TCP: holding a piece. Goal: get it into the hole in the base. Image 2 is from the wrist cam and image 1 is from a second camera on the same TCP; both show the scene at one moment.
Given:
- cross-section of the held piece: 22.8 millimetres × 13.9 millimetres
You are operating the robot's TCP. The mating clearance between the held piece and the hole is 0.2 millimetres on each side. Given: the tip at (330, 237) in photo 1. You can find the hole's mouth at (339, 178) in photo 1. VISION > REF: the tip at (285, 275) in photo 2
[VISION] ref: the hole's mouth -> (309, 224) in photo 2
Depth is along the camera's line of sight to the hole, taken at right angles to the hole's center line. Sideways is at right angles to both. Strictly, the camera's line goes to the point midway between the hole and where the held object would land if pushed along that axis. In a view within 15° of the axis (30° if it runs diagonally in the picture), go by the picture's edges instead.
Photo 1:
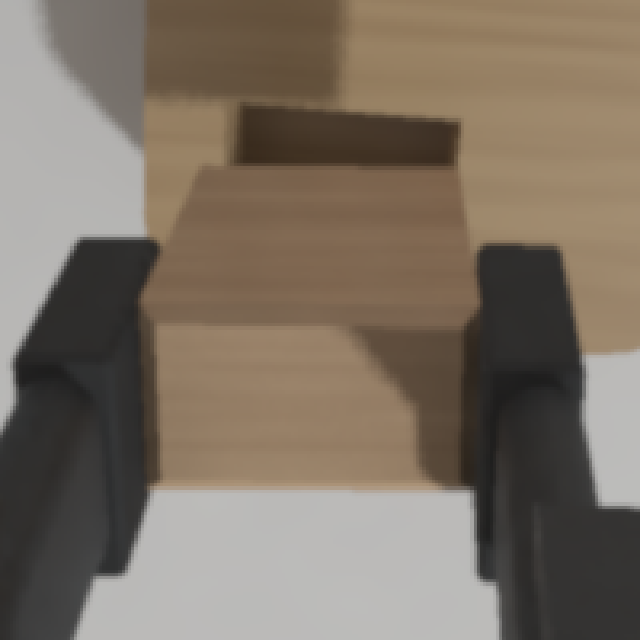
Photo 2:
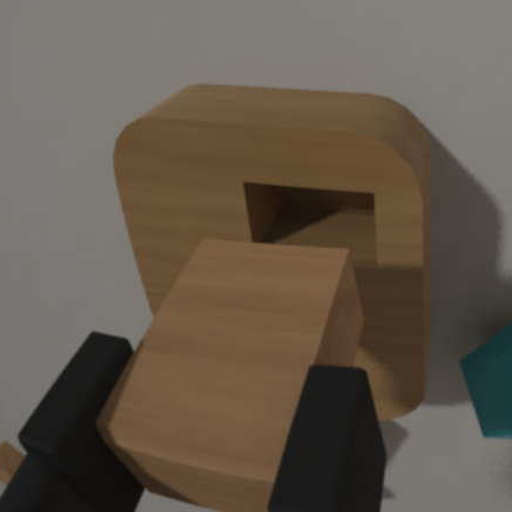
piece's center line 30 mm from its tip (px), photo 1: (314, 369)
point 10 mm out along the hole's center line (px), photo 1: (333, 218)
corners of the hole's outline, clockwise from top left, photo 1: (225, 101), (461, 120), (448, 252), (221, 234)
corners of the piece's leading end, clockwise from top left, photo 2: (215, 240), (344, 249), (356, 307), (235, 297)
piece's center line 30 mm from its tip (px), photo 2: (218, 444)
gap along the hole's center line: 15 mm
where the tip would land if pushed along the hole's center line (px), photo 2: (309, 225)
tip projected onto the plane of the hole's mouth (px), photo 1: (339, 177)
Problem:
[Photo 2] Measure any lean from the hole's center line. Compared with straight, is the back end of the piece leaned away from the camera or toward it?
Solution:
Away from the camera
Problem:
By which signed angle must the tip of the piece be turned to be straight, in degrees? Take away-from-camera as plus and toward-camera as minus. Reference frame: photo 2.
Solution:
+5°
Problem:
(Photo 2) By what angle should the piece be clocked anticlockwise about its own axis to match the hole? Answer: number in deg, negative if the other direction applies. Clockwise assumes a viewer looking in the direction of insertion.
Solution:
-4
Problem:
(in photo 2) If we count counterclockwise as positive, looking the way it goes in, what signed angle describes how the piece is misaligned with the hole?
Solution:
4°
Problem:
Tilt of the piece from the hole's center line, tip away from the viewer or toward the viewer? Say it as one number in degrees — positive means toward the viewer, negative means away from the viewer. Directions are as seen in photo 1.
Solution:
-6
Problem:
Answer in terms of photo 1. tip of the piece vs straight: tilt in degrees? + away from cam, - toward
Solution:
+6°
